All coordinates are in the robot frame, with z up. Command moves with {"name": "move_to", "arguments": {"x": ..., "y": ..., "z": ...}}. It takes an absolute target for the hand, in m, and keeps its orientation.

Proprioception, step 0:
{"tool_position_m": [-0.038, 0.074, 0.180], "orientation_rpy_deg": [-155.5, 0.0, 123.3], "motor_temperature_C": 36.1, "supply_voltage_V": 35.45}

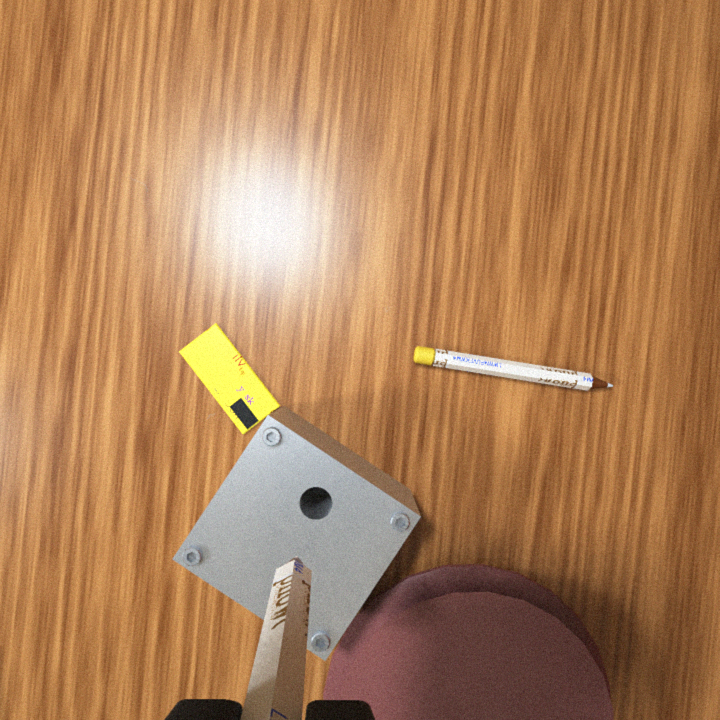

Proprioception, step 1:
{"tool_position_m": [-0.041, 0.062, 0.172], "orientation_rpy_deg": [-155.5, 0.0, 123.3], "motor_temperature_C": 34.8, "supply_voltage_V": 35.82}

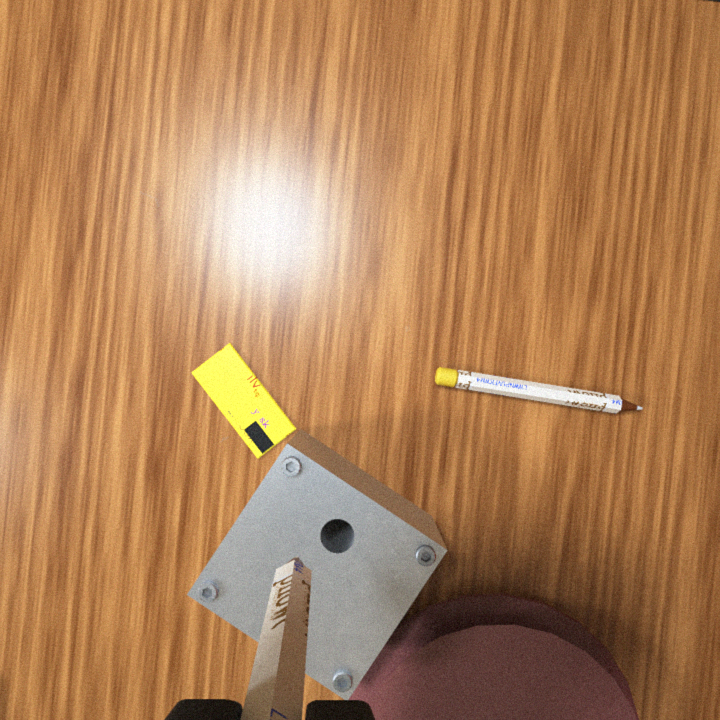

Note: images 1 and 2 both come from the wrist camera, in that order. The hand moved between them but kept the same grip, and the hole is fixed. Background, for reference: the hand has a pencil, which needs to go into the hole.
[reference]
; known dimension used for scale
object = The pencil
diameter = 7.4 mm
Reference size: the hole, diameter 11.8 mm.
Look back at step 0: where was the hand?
[-0.038, 0.074, 0.180]
